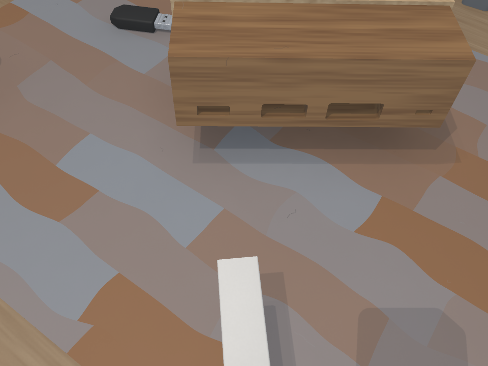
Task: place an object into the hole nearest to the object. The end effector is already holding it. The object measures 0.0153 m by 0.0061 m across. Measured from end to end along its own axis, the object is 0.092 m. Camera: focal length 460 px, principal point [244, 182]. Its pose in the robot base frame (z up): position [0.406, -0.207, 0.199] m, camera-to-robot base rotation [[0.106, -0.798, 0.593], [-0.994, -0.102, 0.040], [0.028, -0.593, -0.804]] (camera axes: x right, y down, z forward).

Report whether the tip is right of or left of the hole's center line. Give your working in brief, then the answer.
Tip at [237, 261], hole at [213, 110]
Gap along the axis ≈ 79.7 mm
Pushed straight in, it lands at [236, 111]
Its miss has a component of 22.6 px right
Scale that way ≈ 2.08 px/mm
Offset = 22.6 / 2.08 = 10.9 mm
Final answer: right
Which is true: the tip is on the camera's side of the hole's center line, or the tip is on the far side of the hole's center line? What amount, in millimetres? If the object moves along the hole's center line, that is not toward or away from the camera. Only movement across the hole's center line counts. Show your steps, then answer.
Tip at [237, 261], hole at [213, 110]
Gap along the axis ≈ 79.7 mm
Pushed straight in, it lands at [236, 111]
Its miss has a component of 0.2 px away from the camera
Scale that way ≈ 1.5 px/mm
Offset = 0.2 / 1.5 = 0.1 mm
Final answer: 0.1 mm to the far side
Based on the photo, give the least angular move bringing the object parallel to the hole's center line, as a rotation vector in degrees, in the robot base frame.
[0, 2, -4]
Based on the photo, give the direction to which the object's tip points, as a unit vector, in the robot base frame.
[0.98, 0.20, 0.04]
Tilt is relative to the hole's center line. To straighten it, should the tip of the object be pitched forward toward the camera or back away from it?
The tip should be pitched back away from the camera.
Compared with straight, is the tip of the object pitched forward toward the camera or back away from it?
The tip is pitched forward toward the camera.
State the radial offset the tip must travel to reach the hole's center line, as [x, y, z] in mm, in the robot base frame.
[-1.3, 10.8, 0.3]
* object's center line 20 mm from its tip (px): [242, 313]
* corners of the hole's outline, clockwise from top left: [196, 105], [229, 105], [229, 115], [197, 115]
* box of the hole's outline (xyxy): [196, 105, 229, 115]
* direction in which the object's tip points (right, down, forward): [-0.09, -0.83, 0.55]
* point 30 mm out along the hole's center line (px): [211, 159]
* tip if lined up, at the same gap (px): [208, 261]
